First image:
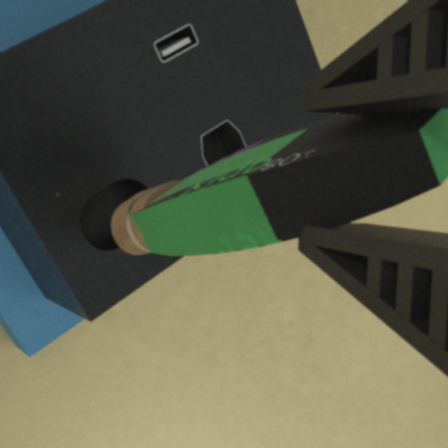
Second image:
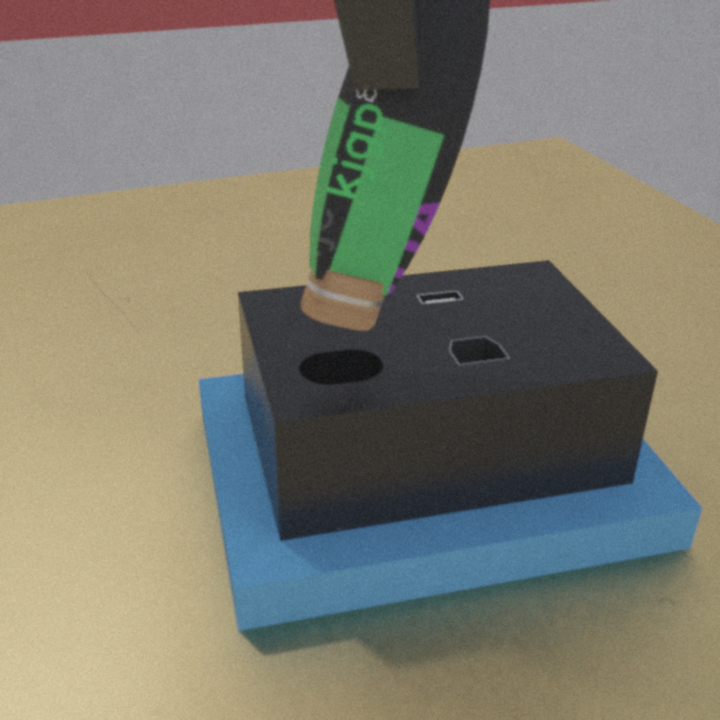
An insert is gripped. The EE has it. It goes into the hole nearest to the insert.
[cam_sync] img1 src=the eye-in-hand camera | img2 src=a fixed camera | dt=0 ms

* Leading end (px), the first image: (140, 223)
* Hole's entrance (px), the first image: (118, 214)
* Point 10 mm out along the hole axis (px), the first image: (134, 217)
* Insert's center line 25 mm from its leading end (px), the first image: (207, 204)
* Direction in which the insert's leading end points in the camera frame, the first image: [-0.71, 0.12, 0.69]
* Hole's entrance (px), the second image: (341, 366)
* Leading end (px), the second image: (336, 317)
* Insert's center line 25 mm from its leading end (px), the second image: (365, 226)
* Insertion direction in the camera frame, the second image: [-0.01, 0.85, 0.53]
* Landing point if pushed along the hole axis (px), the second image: (337, 367)
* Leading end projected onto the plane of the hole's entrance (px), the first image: (115, 218)
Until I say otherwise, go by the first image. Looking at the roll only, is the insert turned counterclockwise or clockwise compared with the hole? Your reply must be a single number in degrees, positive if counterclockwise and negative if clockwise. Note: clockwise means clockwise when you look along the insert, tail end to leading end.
-3.1
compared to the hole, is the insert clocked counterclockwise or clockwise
clockwise
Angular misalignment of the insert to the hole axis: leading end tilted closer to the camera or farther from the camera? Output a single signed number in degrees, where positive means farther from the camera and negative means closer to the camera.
-10.7
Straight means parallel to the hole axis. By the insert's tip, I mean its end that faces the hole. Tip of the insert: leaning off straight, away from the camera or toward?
Toward
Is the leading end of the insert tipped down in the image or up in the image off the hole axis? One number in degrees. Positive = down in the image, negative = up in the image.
16.5
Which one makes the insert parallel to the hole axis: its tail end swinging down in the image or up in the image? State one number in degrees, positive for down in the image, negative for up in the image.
16.5
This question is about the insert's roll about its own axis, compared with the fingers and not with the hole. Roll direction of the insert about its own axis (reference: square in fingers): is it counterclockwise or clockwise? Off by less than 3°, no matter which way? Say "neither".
Counterclockwise
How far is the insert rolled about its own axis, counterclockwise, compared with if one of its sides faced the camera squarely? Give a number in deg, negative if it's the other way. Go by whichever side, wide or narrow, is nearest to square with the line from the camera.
15.4
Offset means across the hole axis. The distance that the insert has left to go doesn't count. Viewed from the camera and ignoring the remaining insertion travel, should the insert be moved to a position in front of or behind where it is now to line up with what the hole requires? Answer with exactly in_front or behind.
behind
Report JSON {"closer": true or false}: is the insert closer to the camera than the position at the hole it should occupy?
{"closer": true}
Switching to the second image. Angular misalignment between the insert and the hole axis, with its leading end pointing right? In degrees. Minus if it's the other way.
-16.8
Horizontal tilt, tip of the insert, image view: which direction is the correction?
Right
